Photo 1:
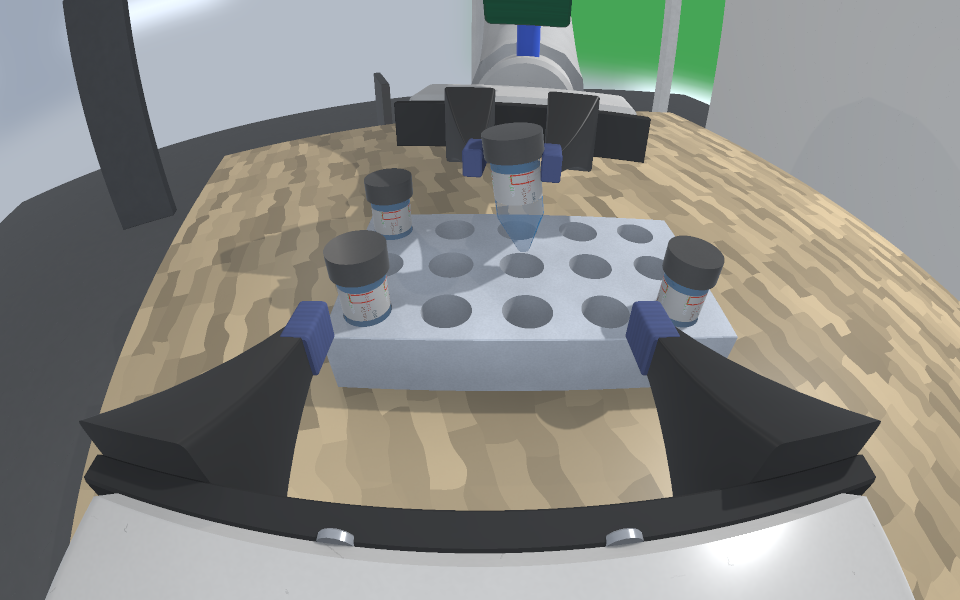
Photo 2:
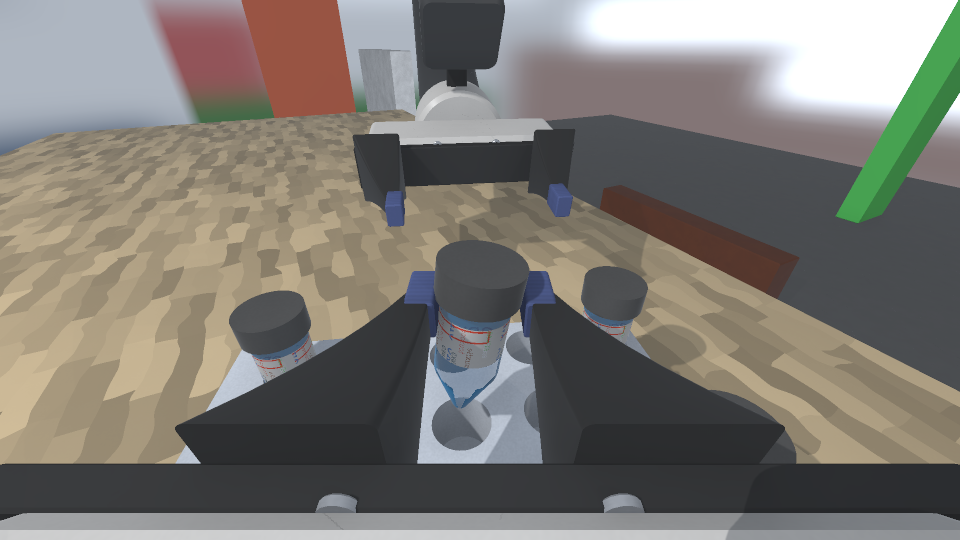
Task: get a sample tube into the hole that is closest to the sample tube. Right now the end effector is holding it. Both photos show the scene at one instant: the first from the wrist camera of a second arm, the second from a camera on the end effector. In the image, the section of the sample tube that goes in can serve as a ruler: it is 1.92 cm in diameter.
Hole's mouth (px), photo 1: [521, 265]
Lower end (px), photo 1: [523, 249]
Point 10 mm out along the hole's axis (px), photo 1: [523, 245]
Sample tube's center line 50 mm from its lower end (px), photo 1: [512, 136]
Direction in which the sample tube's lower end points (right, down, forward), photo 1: [0.13, 0.77, 0.62]
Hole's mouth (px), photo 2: [461, 422]
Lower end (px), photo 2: [460, 401]
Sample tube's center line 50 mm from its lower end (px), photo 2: [481, 270]
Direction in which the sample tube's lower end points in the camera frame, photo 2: [-0.14, 0.84, 0.52]
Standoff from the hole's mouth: 8.9 mm
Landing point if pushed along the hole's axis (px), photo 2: [460, 419]
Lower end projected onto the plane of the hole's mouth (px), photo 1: [522, 266]
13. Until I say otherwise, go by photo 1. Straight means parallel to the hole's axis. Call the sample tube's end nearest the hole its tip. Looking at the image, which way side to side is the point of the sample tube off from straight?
Right
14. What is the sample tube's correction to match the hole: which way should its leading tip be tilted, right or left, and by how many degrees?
Left, 8 degrees
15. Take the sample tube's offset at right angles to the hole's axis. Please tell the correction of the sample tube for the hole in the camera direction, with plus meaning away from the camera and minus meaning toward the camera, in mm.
+1.0 mm
